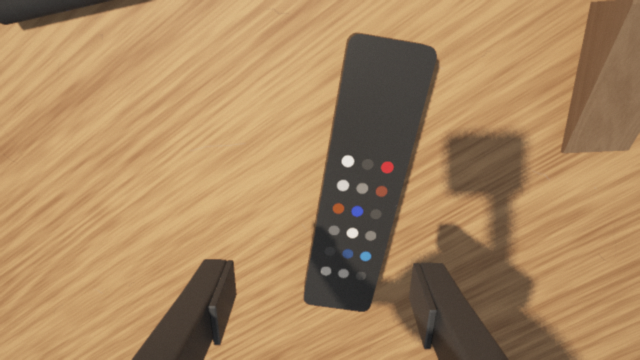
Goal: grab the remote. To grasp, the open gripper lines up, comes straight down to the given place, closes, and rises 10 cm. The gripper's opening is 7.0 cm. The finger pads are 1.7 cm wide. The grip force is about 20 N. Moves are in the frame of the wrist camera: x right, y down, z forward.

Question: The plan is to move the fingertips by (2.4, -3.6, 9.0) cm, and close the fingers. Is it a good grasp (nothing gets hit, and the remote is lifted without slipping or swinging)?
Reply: Yes.

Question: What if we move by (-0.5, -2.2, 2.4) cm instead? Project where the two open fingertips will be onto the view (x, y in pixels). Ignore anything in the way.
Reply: (236, 216) and (388, 218)

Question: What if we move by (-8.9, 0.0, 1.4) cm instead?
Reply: (38, 269) and (198, 272)
